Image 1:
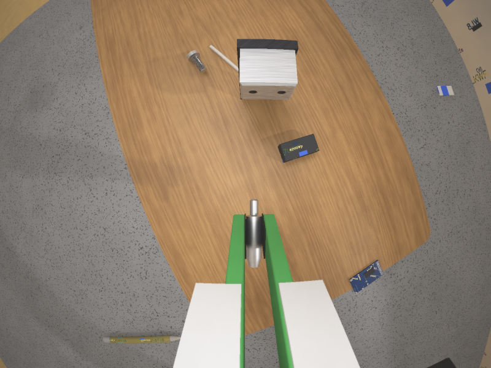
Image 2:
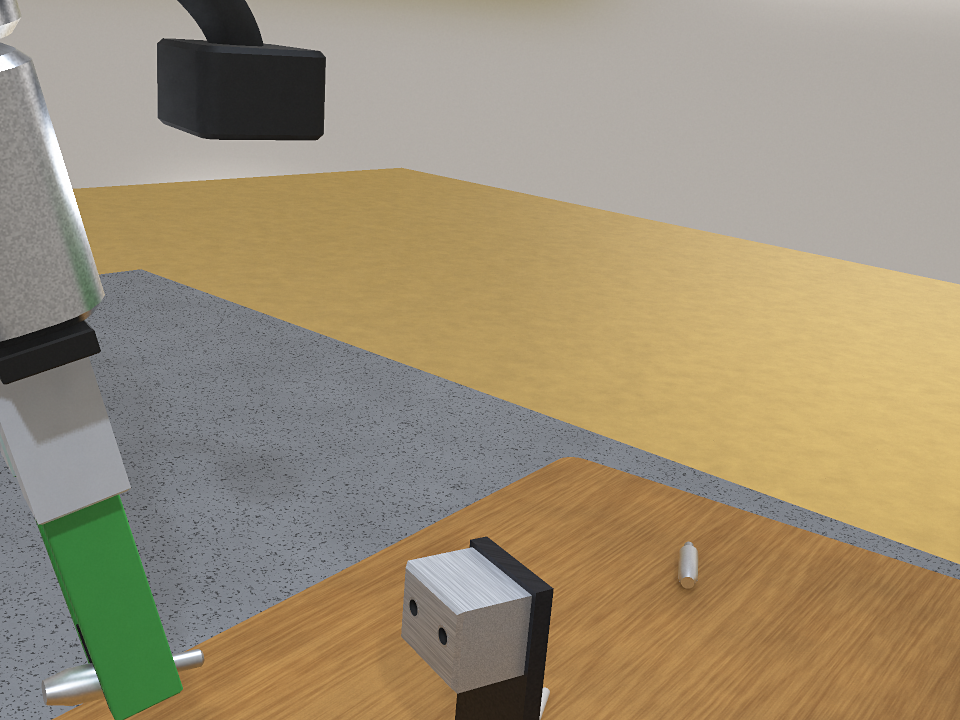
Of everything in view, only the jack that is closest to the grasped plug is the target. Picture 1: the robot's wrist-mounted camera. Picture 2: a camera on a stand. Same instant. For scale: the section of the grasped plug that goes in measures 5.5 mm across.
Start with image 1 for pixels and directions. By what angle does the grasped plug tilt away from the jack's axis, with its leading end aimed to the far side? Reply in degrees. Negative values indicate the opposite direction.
0
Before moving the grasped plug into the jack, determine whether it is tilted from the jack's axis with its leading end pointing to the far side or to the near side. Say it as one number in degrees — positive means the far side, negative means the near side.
0
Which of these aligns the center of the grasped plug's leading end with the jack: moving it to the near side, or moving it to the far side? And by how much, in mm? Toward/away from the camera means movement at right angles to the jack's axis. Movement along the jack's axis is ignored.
0 mm
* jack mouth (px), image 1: (252, 91)
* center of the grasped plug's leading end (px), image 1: (254, 199)
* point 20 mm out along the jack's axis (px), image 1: (253, 119)
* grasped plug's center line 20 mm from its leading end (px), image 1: (254, 229)
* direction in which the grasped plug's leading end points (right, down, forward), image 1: [0.00, -1.00, 0.01]
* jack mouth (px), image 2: (413, 607)
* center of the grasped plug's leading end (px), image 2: (202, 657)
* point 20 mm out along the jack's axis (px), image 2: (360, 620)
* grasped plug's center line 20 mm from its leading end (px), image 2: (136, 671)
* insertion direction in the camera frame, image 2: [0.85, -0.09, 0.52]
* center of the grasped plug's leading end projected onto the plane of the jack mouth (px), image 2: (413, 607)
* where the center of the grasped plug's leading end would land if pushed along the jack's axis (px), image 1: (252, 92)
